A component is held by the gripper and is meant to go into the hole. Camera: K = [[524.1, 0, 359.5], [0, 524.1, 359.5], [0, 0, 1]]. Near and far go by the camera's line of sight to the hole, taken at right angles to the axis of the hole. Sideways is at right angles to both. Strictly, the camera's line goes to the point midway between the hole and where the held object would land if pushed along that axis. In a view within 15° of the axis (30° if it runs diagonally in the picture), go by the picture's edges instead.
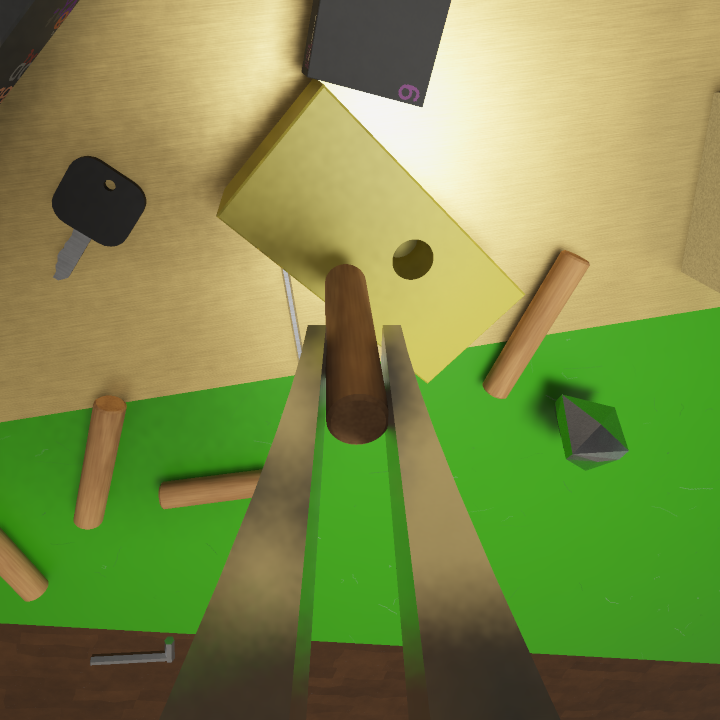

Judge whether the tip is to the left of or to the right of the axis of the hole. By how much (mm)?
Left, 23.7 mm

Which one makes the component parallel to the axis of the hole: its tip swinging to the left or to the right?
Left

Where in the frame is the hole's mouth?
(413, 260)

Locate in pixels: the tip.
(345, 282)

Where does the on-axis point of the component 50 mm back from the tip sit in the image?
(352, 362)

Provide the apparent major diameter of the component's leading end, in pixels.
35 px

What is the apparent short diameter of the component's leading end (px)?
32 px

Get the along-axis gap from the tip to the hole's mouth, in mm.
11.3 mm

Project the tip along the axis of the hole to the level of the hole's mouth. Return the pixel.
(341, 269)

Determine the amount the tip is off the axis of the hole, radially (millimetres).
25.4 mm
